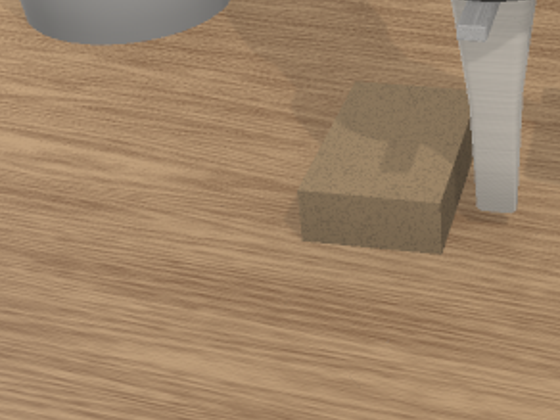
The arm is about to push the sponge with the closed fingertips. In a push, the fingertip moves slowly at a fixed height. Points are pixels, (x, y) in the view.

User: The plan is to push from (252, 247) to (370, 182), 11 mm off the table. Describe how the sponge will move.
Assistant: It slides along with almost no turn.

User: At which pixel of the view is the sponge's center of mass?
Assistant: (395, 161)

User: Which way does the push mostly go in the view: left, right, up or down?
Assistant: right
